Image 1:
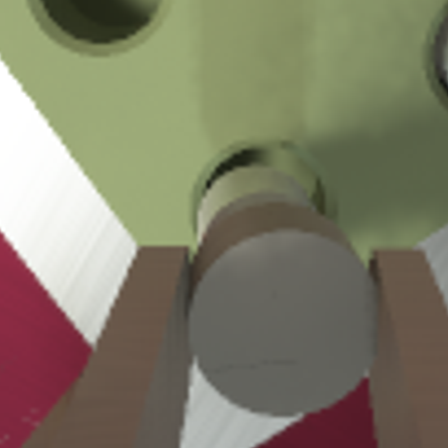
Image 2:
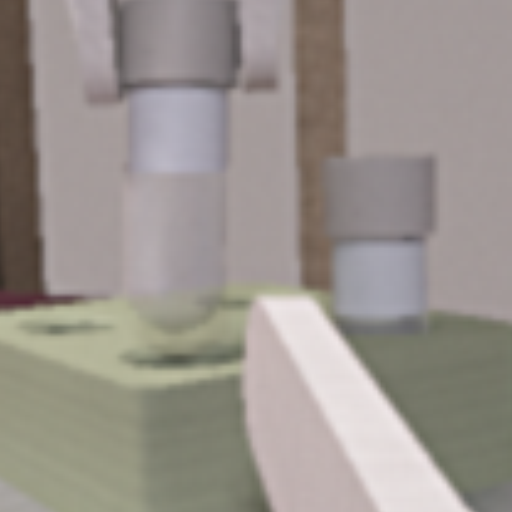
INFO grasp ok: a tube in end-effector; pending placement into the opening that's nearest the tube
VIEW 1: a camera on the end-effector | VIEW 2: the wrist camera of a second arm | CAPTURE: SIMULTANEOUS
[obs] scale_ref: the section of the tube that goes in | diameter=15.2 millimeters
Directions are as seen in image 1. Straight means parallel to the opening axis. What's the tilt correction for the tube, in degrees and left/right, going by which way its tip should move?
4° right
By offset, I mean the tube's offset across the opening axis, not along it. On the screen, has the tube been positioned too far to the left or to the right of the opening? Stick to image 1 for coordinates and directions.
It has been positioned too far to the left.
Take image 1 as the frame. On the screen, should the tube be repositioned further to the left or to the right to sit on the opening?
It should be repositioned further to the right.
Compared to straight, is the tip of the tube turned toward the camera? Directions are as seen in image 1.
No
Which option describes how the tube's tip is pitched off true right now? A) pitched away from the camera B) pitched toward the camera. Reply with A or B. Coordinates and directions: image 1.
A
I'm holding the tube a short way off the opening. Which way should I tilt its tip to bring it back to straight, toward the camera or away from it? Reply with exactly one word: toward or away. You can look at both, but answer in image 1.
toward
